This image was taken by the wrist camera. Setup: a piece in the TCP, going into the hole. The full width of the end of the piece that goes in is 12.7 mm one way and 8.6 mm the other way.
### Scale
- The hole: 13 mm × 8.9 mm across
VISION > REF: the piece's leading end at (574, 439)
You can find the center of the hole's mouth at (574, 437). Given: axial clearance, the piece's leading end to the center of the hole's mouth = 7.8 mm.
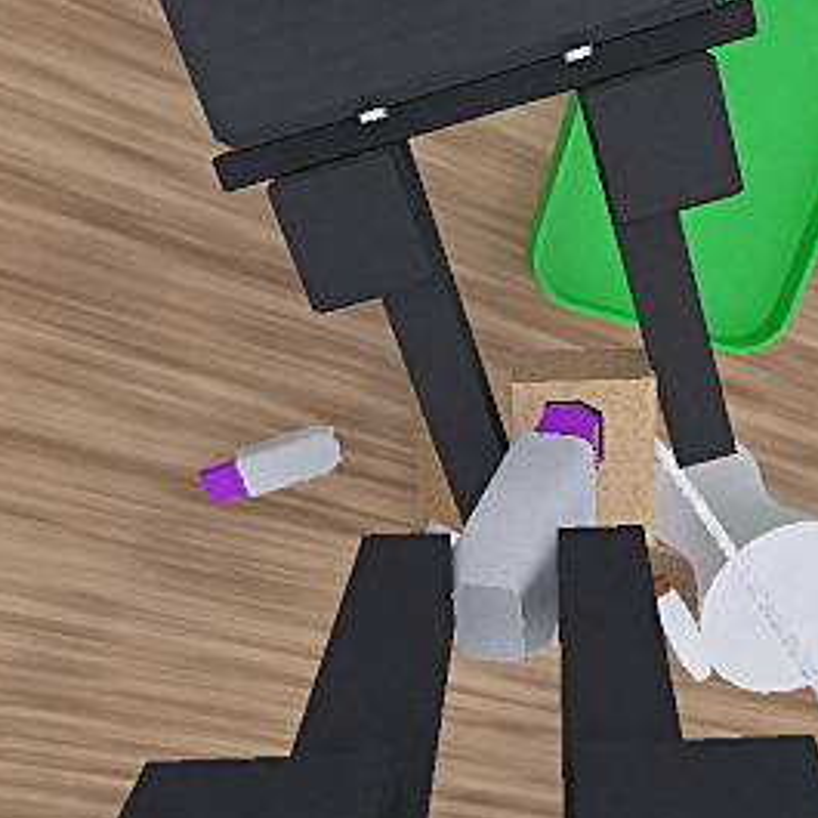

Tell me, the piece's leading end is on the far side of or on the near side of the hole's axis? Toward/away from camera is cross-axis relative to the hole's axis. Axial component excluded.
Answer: Near side

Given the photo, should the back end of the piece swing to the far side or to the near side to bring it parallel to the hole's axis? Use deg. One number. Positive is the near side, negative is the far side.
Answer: 3.6

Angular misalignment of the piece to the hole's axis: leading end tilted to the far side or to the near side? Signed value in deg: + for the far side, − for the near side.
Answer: -3.6

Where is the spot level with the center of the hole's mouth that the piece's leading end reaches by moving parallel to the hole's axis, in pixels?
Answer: (573, 422)

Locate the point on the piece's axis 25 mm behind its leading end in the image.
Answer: (539, 515)

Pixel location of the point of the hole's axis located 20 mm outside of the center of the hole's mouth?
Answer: (577, 486)

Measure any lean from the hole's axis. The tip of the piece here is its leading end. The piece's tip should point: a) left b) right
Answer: a

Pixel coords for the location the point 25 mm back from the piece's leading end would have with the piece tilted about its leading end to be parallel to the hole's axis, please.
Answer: (579, 505)

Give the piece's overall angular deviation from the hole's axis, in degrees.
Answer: 14.4
